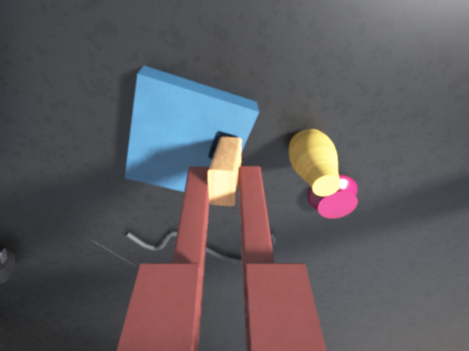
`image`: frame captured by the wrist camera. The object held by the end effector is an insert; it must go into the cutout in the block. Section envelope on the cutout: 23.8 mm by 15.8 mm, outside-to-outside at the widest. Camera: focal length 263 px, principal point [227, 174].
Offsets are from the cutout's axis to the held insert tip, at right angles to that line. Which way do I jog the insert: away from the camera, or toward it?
toward
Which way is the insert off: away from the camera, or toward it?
away
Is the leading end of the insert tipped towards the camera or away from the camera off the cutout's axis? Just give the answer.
away
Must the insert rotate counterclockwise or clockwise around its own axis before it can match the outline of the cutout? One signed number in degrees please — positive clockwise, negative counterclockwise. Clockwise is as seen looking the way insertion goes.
+19
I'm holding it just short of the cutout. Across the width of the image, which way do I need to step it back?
To the left.
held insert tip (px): [230, 152]
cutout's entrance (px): [222, 147]
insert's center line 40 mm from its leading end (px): [223, 181]
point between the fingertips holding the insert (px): [224, 170]
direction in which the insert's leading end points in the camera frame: [0.11, -0.49, 0.86]
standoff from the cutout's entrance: 2.7 mm
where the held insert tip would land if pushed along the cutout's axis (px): [230, 150]
